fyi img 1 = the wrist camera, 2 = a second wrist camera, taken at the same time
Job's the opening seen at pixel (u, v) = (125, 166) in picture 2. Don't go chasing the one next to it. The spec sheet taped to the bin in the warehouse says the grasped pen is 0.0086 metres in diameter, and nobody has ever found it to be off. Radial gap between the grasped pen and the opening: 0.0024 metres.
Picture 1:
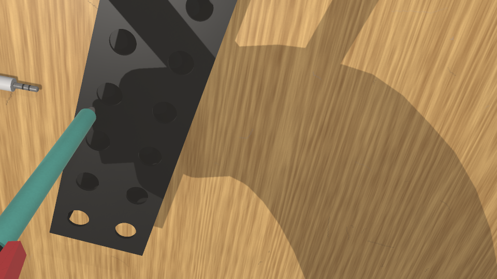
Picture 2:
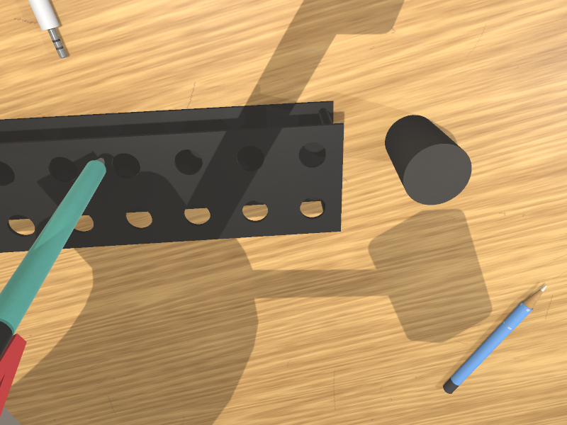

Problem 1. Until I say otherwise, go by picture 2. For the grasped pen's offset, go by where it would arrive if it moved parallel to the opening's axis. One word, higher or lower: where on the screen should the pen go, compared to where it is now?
lower

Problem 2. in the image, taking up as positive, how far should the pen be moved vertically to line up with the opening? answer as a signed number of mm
-5.5 mm

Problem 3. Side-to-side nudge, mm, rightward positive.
9.2 mm

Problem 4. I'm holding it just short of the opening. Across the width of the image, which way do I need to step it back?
To the right.
